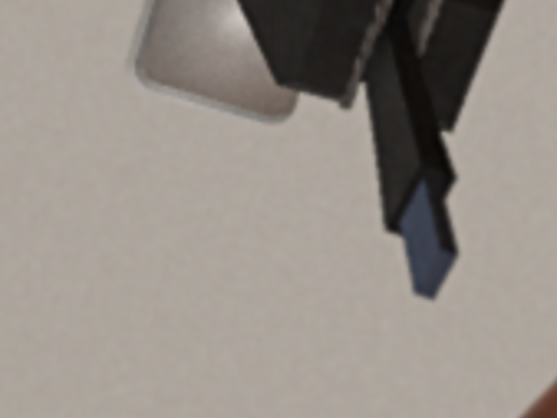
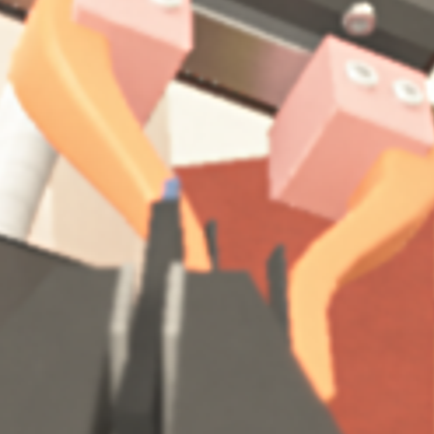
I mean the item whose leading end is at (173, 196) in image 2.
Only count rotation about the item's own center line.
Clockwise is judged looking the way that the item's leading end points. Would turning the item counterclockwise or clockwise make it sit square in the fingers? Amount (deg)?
clockwise, 6.3°
